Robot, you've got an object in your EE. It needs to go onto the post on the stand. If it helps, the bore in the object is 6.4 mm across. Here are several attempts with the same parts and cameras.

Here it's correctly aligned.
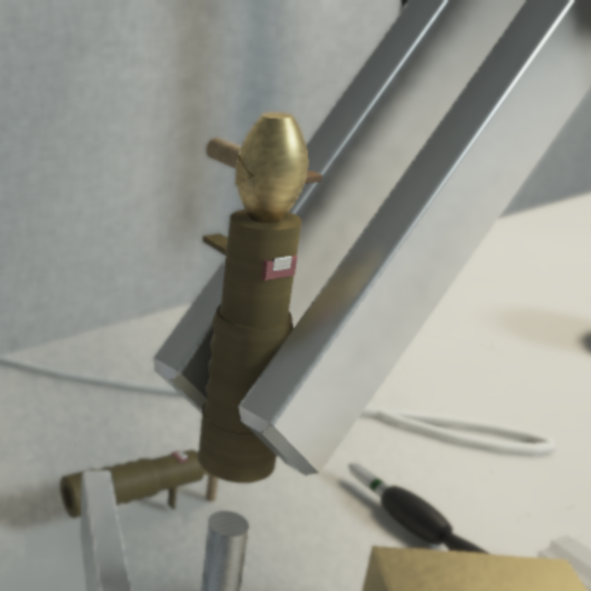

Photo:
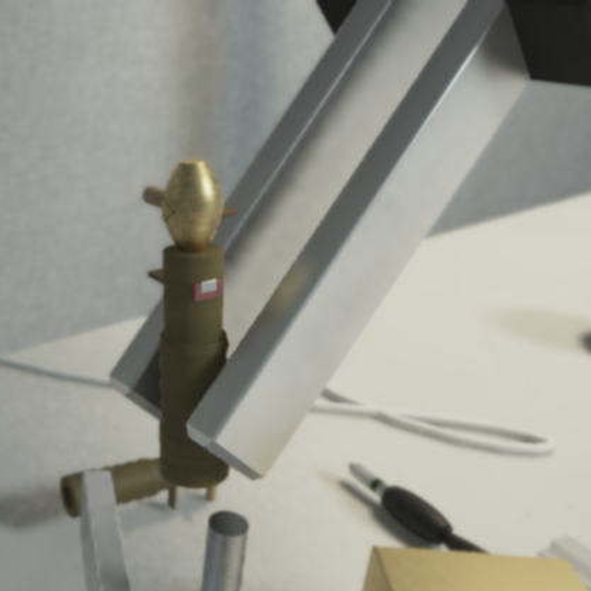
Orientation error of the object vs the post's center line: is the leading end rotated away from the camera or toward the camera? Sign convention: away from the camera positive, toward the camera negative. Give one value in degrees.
-4.8
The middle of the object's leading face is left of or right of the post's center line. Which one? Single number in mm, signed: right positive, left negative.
-6
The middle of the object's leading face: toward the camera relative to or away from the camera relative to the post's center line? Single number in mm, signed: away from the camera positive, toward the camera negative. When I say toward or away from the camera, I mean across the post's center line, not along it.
8
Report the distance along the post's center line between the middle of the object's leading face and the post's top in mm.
3 mm

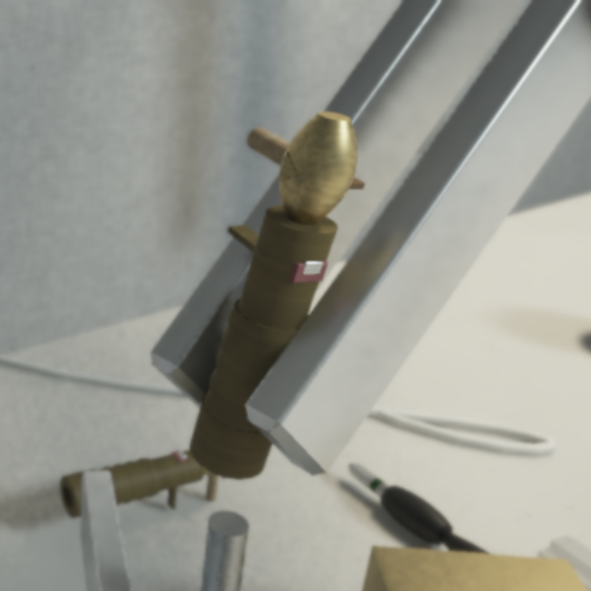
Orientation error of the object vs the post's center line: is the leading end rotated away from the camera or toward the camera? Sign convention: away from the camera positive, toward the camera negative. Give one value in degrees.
1.1
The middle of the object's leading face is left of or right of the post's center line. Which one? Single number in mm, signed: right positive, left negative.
-1
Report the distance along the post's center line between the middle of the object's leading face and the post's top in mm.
13 mm

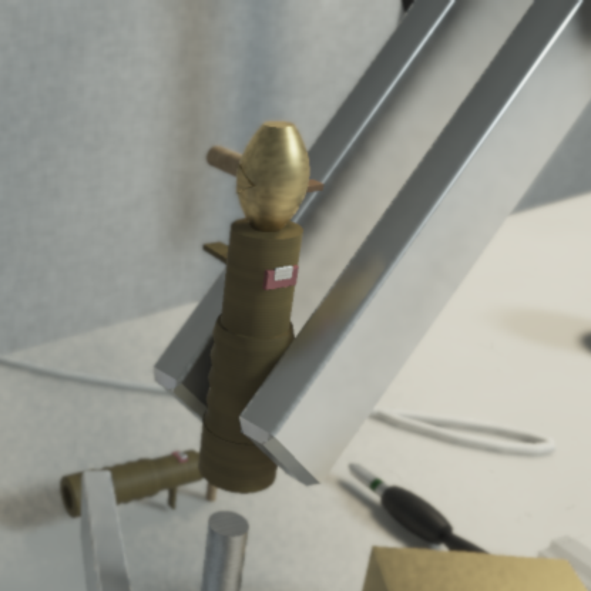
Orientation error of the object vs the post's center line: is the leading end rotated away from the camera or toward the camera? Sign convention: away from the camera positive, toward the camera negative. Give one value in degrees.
0.0
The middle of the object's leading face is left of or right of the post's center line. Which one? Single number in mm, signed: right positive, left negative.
0
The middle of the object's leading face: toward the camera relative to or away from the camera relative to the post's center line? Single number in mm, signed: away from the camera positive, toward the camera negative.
-1
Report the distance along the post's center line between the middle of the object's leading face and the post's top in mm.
11 mm

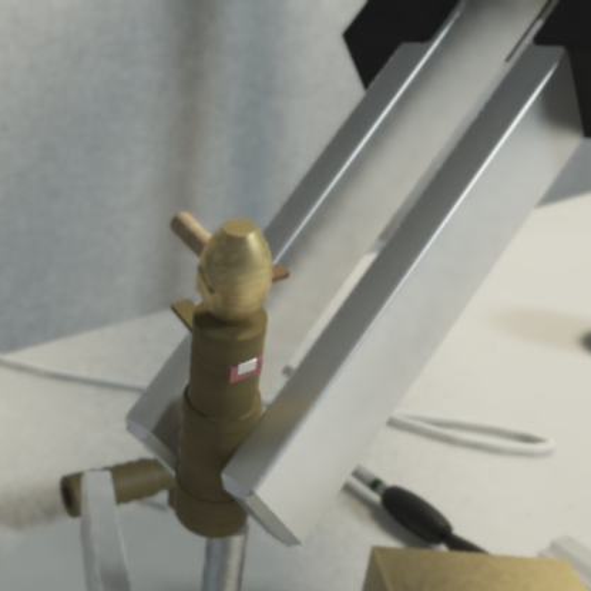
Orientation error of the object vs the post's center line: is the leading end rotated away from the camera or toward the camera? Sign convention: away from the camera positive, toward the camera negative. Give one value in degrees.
14.2
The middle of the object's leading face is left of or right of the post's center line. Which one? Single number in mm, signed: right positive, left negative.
-3
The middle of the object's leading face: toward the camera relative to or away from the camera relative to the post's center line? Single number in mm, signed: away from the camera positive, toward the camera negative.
-2
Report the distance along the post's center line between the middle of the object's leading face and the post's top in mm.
4 mm

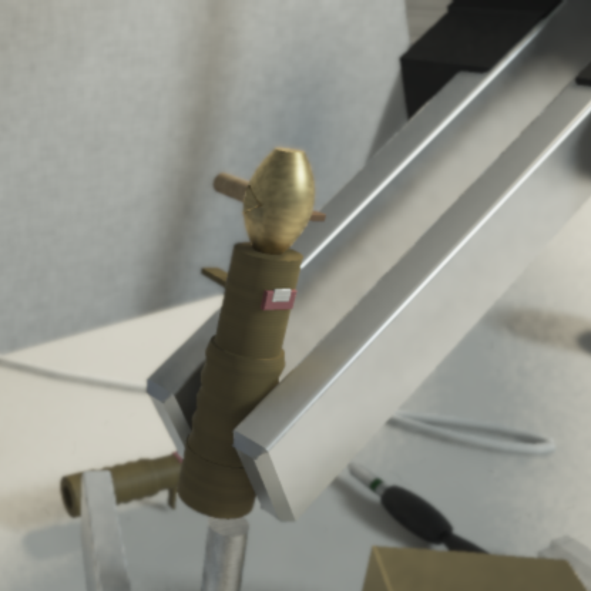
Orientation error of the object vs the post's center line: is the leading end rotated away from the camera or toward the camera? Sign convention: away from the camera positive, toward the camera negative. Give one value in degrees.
-6.7
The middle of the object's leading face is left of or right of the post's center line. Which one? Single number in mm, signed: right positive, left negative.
-2
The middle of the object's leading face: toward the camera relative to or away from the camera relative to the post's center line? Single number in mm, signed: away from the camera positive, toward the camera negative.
-4
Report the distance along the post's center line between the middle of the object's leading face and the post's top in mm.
8 mm

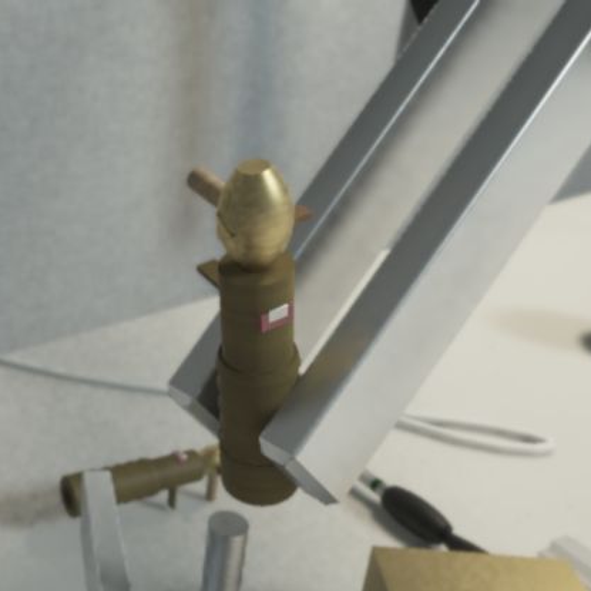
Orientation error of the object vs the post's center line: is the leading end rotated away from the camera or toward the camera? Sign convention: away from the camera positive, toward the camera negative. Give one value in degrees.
13.0
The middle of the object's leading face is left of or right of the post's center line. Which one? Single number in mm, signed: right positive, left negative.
4
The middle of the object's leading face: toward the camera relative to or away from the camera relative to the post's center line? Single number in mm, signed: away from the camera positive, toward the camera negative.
-1
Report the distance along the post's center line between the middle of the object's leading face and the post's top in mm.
10 mm

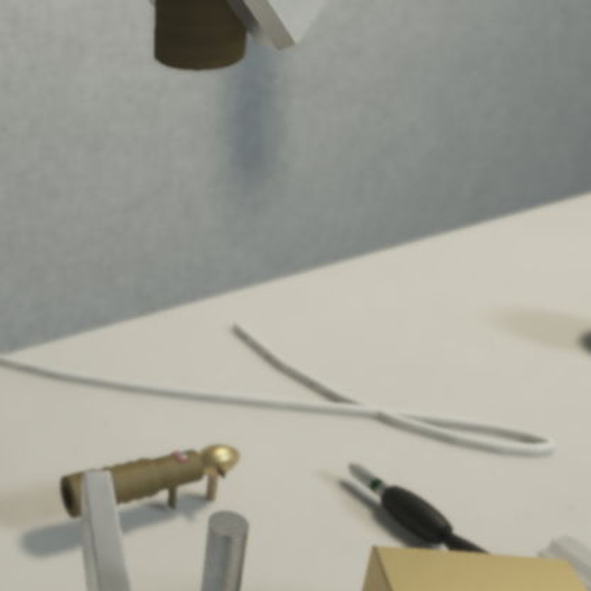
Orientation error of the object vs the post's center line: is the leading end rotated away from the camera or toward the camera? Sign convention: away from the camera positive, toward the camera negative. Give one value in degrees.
10.6
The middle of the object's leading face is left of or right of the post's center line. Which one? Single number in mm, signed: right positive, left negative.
-10
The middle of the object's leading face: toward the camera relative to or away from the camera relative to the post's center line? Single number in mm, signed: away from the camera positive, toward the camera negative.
4
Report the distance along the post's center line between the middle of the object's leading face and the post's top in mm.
68 mm
